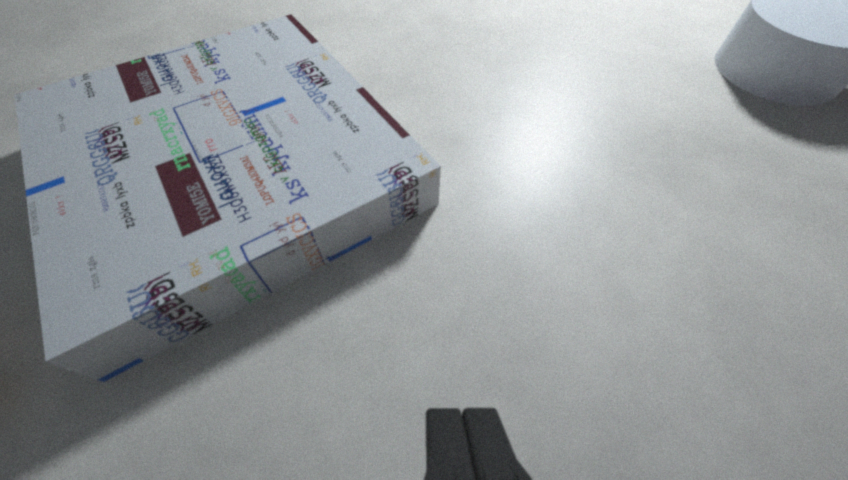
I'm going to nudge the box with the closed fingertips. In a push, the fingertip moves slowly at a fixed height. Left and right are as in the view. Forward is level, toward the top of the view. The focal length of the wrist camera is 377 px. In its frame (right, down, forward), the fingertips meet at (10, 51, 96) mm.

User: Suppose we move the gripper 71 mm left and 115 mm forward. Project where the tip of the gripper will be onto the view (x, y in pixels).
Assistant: (280, 136)

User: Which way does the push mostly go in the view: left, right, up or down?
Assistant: up

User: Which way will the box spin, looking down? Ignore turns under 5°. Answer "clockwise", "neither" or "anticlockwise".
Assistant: anticlockwise

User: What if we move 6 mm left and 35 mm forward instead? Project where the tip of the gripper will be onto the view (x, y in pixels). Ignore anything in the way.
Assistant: (434, 310)

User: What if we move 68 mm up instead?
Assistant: (516, 359)
